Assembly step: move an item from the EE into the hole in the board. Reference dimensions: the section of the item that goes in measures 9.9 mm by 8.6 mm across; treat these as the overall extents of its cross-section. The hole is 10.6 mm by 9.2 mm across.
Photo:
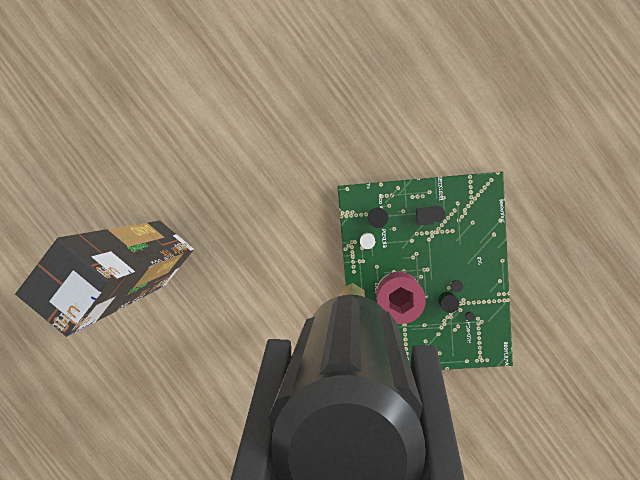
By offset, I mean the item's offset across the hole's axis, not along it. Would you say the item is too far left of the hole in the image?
Yes
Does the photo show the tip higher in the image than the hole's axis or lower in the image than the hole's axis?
higher
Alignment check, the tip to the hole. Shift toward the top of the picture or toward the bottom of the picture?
down
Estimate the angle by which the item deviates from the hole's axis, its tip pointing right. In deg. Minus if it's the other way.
0.0
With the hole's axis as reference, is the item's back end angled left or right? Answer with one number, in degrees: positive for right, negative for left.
0.0
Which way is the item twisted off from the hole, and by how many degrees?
Clockwise, 6.1°
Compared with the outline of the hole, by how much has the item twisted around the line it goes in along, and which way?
Clockwise, 6.1°.
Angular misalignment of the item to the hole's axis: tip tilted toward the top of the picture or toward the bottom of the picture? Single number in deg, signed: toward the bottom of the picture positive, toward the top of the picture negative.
0.0
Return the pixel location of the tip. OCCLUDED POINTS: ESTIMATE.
(352, 295)
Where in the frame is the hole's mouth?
(401, 300)
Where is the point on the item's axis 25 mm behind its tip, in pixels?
(351, 312)
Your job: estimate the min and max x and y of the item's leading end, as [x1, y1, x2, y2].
[341, 285, 362, 306]
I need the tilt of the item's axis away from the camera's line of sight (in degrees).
12.3
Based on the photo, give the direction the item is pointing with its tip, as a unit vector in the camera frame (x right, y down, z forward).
[0.07, -0.10, 0.99]
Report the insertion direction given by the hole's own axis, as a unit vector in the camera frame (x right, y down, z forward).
[0.07, -0.10, 0.99]
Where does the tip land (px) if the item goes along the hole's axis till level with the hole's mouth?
(352, 291)
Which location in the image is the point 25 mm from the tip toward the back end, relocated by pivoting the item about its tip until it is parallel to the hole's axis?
(351, 312)
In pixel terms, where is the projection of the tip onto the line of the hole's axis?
(403, 305)
